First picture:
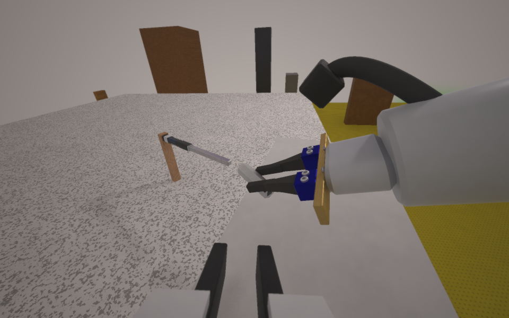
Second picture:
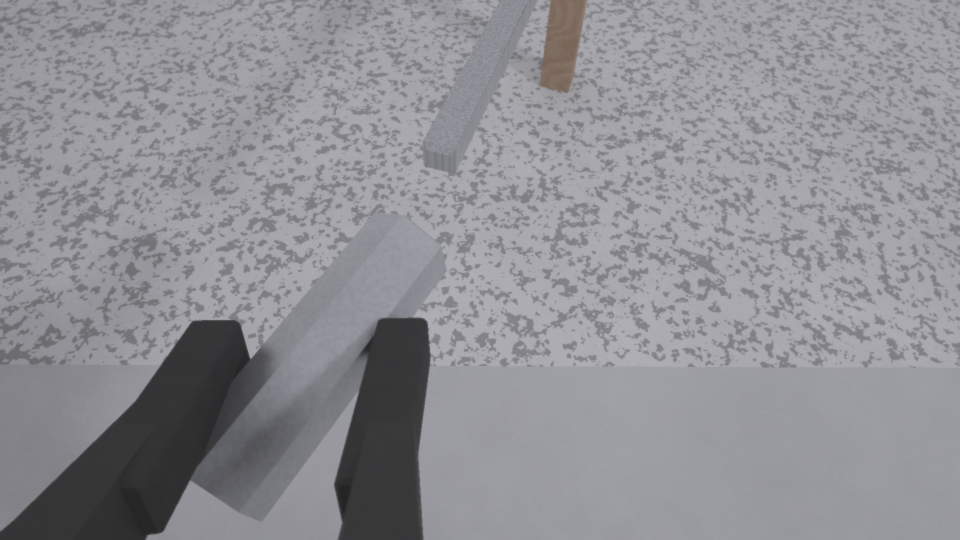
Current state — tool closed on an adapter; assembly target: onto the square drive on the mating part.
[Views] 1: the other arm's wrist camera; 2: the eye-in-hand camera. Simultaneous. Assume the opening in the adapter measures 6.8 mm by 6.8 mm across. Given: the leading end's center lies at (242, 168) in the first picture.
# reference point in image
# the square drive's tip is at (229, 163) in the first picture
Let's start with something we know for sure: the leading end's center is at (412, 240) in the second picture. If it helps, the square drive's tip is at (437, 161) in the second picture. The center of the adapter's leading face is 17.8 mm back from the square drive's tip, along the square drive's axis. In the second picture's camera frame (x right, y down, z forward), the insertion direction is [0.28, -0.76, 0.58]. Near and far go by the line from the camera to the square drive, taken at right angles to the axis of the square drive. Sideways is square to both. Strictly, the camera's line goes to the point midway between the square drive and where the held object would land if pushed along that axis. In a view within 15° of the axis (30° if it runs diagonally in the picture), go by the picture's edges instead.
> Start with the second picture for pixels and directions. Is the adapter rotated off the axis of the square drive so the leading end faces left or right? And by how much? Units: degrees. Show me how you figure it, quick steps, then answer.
Leading end at (412, 240)
30 mm back along its center line: (294, 389)
If it were straight, that would be at (334, 399)
The difference has a component of 40.6 px left
At about 7.12 px/mm, that's 40.6 / 7.12 = 5.7 mm
Its back end leans asin(5.7 / 30) = 11° that way, so its leading end points right
Final answer: Right, 11°

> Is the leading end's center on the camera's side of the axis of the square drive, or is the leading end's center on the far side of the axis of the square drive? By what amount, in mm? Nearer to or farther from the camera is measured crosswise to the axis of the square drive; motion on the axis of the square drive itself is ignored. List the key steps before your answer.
The second picture: leading end at (412, 240), square drive at (437, 161)
The first picture: leading end at (242, 168), square drive at (229, 163)
Let g be the gap along the axis, d the offset away from the second picture's camera, and s the offset to the right in the second picture
s ≈ 2.2 mm
In the second picture it looks 13.6 mm out along the axis: 0.73 g + 0.68 d - 0.01 s = 13.6
In the first picture it looks 0.0 mm across the axis (down is positive): 0.93 d - 0.36 s = 0.0
Solving: g = 17.9 mm, d = 0.9 mm
Final answer: Far side, 0.9 mm

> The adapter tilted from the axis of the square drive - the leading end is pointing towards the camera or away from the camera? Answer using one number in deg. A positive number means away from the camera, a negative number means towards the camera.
-13

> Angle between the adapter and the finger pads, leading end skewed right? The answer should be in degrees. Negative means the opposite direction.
32

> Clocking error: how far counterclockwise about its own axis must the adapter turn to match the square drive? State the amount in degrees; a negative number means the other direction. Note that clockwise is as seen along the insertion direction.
-3
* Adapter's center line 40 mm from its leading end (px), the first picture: (265, 188)
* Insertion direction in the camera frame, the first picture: [-0.80, -0.27, 0.53]
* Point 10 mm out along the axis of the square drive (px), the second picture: (418, 199)
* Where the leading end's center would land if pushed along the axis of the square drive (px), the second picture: (447, 169)
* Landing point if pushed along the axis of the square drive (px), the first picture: (231, 163)

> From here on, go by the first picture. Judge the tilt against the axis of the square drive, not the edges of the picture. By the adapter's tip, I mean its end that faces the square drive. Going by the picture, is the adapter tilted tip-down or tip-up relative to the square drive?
tip-up

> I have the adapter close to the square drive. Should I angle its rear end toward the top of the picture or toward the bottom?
Top
